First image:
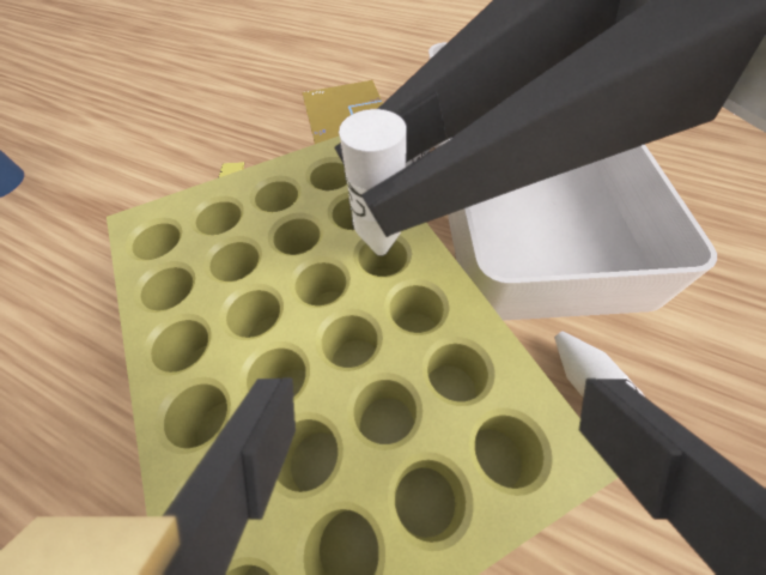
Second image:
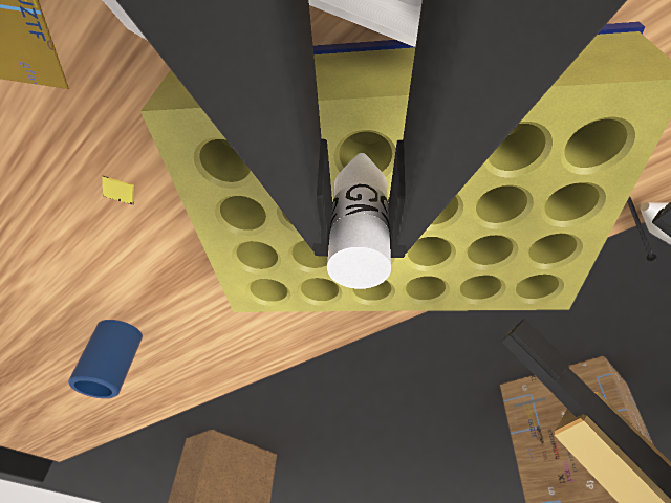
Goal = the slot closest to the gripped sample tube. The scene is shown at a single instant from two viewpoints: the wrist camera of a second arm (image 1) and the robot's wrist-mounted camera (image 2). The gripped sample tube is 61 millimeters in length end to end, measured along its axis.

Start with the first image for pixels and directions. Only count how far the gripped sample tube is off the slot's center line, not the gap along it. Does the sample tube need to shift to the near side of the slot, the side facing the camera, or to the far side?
near

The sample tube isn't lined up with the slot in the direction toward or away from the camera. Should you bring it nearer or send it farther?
Nearer

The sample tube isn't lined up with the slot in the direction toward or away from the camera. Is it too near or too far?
Too far
